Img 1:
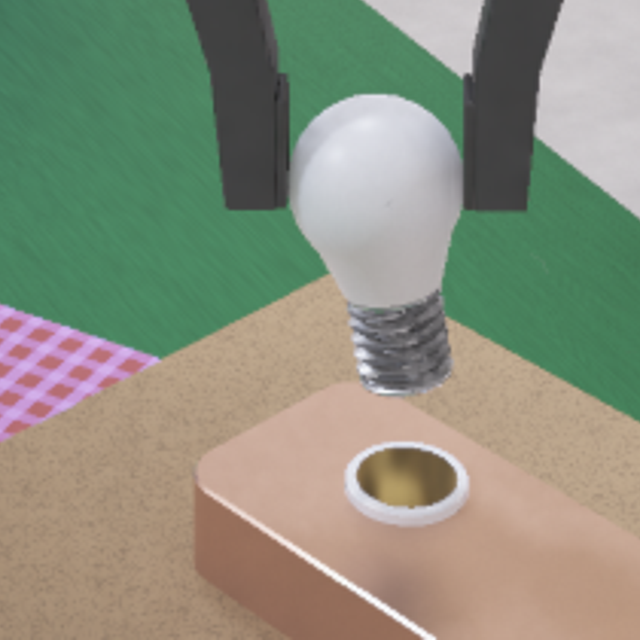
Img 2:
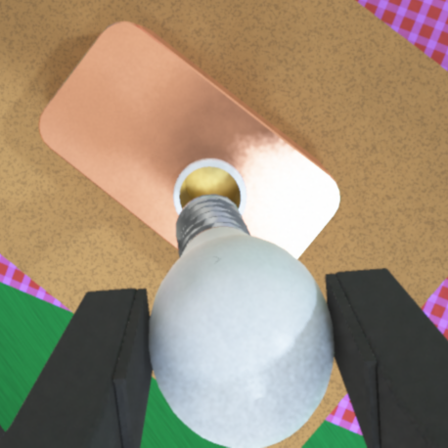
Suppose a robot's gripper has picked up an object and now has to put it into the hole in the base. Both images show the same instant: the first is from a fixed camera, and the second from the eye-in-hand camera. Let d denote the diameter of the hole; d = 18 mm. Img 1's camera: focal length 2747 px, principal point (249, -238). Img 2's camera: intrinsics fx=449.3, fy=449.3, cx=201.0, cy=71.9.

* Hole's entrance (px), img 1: (406, 476)
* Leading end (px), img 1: (406, 376)
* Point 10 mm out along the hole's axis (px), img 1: (408, 428)
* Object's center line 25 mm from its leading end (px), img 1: (385, 242)
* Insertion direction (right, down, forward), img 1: [-0.01, 0.93, 0.36]
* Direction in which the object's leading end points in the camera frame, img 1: [0.16, 0.96, 0.22]
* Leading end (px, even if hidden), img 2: (209, 225)
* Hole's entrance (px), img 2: (210, 197)
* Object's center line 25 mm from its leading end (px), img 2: (227, 289)
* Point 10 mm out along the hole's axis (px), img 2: (208, 209)
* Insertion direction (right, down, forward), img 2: [0.06, -0.04, 1.00]
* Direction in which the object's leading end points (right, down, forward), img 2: [-0.13, -0.15, 0.98]
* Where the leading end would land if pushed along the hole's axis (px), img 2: (212, 198)
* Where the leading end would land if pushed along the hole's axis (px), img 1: (403, 474)

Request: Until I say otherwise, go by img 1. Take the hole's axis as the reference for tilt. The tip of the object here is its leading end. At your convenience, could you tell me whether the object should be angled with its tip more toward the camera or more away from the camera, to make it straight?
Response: Away

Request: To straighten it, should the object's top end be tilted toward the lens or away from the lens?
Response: Toward the lens, 8 degrees.

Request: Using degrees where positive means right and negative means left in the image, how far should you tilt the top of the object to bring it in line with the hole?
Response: 10°

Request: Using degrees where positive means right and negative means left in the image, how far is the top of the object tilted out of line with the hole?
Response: -10°

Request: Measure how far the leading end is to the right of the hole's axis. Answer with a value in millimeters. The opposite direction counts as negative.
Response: -0.6

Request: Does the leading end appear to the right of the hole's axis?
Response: No

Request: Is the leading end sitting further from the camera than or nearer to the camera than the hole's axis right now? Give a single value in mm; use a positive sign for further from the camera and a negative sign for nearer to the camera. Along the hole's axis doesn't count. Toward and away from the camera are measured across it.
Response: 0.5

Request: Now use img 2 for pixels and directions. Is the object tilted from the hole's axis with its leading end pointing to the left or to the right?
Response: Left

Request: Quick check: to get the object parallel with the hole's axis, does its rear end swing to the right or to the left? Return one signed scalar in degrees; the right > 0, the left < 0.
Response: -12
